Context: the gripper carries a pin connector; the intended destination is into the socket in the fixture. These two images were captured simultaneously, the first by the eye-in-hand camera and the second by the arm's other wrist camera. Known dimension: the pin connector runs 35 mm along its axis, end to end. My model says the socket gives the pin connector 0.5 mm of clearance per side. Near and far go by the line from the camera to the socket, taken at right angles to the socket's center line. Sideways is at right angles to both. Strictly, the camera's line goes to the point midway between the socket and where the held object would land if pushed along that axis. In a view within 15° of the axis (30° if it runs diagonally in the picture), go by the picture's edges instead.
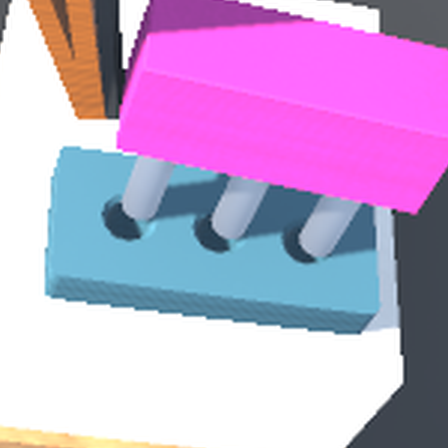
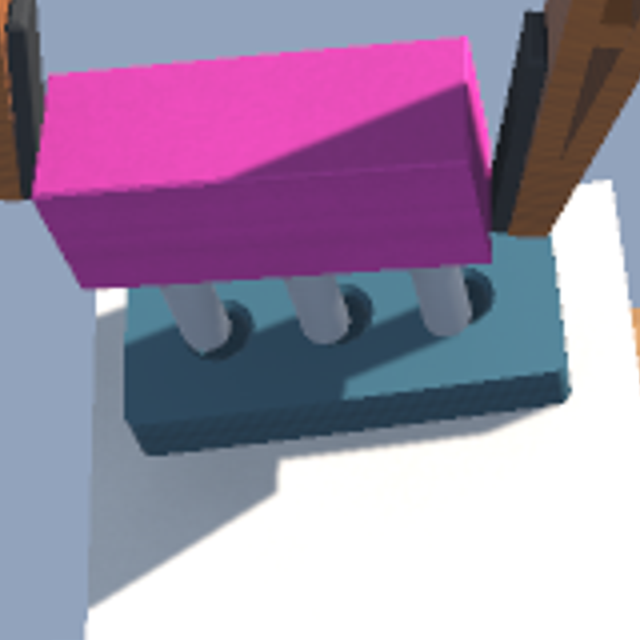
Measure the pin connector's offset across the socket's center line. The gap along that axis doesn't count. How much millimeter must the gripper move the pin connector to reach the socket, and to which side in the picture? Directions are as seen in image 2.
1.4 mm to the right
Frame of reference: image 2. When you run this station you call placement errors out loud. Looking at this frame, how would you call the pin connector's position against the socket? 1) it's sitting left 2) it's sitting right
1
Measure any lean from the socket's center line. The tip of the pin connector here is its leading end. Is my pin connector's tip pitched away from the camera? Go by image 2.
Yes.
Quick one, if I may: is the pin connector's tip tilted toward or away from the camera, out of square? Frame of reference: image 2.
Away
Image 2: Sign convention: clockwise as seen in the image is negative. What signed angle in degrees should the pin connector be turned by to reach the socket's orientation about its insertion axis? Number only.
5
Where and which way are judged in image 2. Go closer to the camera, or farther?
Farther.
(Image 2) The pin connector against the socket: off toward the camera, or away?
toward the camera
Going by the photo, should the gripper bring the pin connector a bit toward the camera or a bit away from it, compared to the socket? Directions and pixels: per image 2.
A bit away from the camera, 0.7 mm.
